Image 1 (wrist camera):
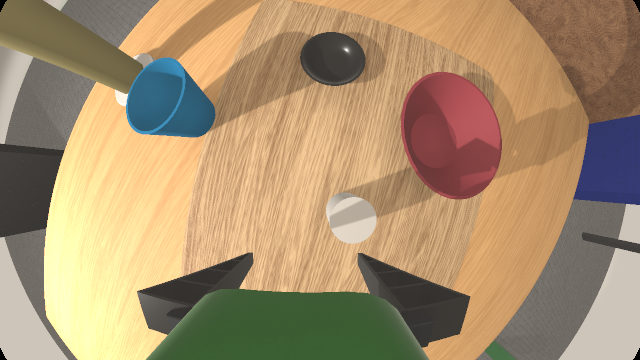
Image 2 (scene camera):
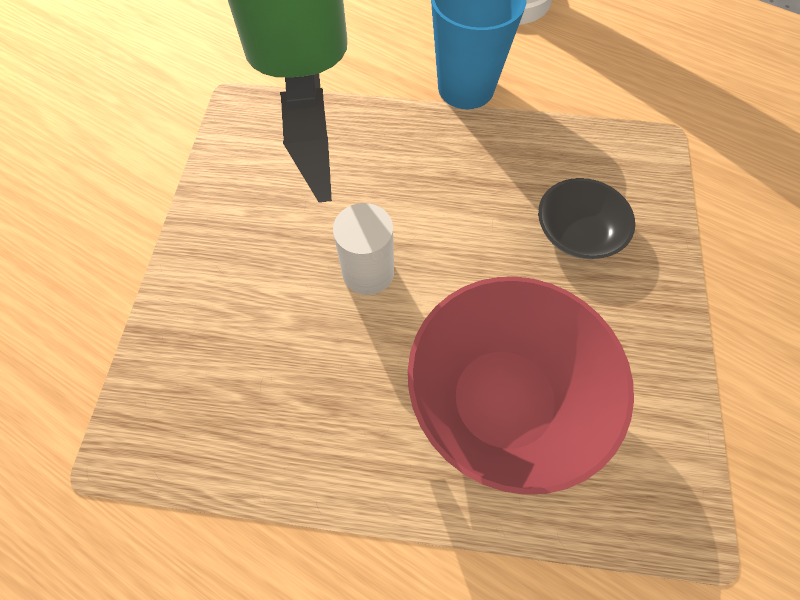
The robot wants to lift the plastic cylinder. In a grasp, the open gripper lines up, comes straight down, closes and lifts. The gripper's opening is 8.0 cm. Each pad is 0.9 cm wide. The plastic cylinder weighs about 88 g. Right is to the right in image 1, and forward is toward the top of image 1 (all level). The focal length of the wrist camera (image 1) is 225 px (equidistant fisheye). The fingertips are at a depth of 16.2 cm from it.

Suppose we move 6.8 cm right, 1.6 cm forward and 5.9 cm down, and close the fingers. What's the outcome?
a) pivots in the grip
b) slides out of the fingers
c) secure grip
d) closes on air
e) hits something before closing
e

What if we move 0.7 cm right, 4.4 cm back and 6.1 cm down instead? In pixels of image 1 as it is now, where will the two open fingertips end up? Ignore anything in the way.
(276, 276) and (351, 276)

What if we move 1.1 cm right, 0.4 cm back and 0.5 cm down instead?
(268, 260) and (369, 259)

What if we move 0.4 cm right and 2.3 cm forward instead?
(256, 228) and (363, 228)

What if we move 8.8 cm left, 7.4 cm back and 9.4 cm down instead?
(212, 281) and (270, 286)
